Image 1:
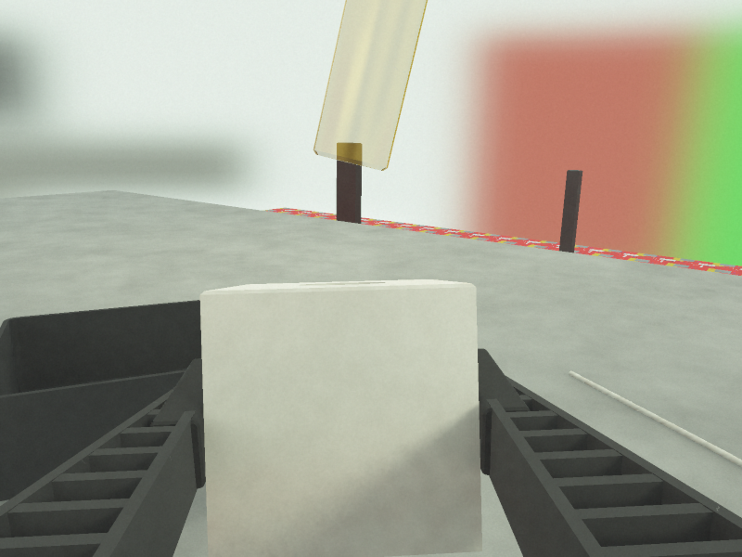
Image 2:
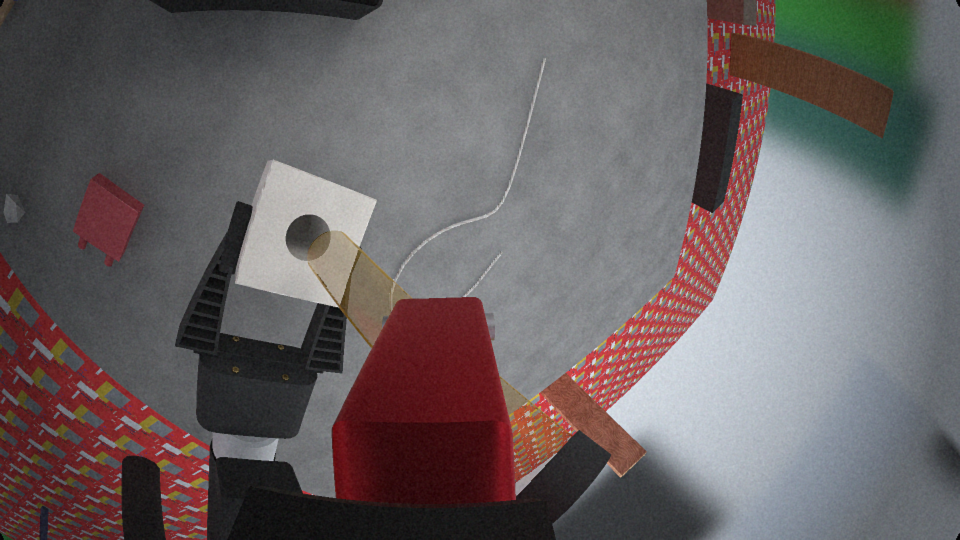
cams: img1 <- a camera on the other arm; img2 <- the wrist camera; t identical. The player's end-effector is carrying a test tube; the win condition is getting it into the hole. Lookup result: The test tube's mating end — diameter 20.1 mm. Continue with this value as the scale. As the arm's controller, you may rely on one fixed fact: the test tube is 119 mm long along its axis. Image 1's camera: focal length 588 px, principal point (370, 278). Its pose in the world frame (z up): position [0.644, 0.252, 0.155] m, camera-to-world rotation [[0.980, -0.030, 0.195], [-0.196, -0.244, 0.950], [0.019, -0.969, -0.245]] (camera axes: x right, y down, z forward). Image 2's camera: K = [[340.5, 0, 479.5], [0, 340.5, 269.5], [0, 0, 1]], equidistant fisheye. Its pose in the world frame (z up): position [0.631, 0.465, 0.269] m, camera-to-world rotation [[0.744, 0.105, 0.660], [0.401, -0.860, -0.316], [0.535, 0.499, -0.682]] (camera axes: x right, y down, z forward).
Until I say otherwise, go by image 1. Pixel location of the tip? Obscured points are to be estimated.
(349, 162)
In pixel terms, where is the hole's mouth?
(342, 283)
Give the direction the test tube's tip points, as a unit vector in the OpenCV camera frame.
[-0.23, 0.96, 0.17]
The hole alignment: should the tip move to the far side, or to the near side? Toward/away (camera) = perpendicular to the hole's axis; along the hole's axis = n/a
Near side
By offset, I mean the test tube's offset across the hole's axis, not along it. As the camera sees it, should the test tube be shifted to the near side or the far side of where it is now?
the near side
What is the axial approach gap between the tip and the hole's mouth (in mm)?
31.6 mm
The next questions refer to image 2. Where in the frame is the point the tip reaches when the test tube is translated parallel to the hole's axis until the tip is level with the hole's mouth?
(314, 236)
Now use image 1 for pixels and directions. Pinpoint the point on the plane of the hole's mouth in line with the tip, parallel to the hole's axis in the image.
(353, 283)
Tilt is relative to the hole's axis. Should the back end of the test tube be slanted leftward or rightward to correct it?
It should be slanted leftward.
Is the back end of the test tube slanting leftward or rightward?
It slants rightward.
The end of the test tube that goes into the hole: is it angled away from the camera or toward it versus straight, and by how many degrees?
Away from the camera, 10°
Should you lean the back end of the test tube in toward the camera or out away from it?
away
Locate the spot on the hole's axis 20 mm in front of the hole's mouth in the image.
(340, 206)
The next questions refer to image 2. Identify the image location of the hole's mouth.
(308, 237)
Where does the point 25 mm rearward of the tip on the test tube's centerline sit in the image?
(357, 284)
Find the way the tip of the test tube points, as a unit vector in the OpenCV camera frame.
[-0.69, -0.49, 0.53]
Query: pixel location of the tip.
(329, 252)
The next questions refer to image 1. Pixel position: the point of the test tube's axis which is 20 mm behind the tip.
(367, 85)
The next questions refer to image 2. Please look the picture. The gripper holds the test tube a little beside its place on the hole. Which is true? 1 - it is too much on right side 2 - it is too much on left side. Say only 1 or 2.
1
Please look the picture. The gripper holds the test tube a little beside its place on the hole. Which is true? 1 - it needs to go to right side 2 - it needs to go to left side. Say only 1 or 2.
2
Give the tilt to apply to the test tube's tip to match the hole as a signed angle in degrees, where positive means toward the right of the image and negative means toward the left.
+8°
